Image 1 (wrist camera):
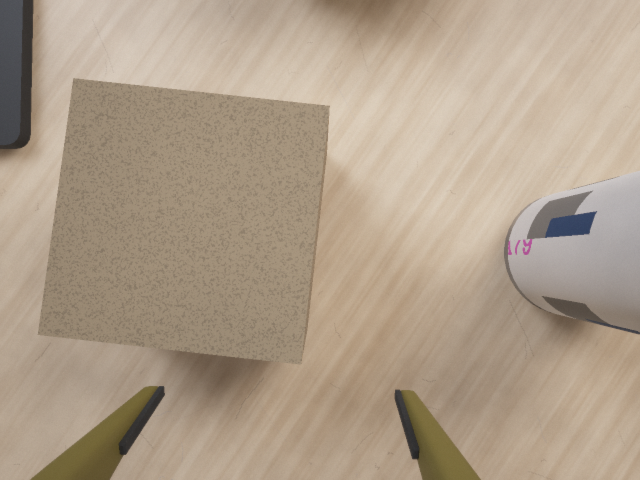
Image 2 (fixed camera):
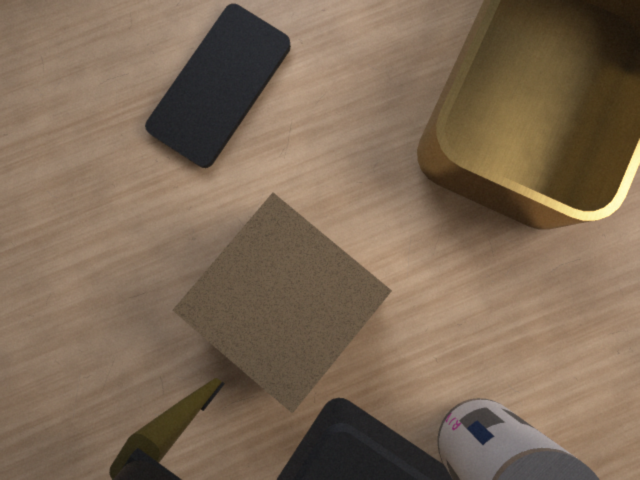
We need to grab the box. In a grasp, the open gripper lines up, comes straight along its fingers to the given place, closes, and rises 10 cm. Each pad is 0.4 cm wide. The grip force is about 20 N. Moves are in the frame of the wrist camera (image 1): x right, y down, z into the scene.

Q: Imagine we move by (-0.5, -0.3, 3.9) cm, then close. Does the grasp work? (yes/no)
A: no

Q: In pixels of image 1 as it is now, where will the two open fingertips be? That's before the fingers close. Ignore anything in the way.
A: (186, 352) and (367, 354)

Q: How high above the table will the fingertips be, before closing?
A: 5.4 cm
